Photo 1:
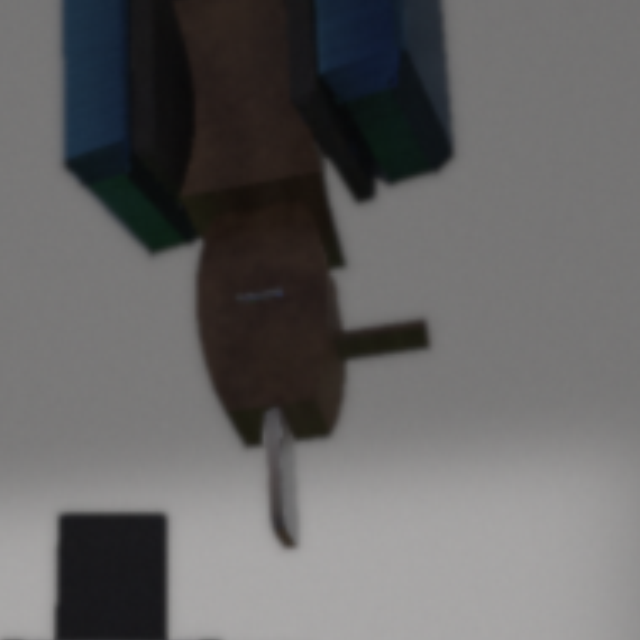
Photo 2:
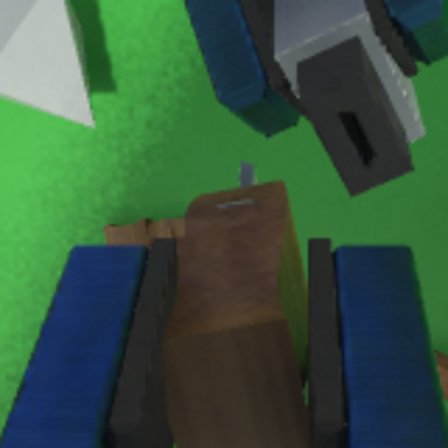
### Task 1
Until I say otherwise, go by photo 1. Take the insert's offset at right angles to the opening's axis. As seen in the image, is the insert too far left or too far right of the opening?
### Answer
Too far right
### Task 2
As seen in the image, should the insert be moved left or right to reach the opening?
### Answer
Left
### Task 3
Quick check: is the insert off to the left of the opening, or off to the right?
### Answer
It's off to the right.
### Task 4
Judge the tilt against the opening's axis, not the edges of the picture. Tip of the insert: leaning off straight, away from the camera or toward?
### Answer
Away
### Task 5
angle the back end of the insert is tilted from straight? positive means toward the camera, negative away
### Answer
+5°
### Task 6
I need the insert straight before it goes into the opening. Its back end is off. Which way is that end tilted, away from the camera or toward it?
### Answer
Toward the camera.
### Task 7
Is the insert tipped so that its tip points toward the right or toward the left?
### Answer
Its tip points toward the right.
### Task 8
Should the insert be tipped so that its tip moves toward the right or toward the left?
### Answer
Its tip should move toward the left.
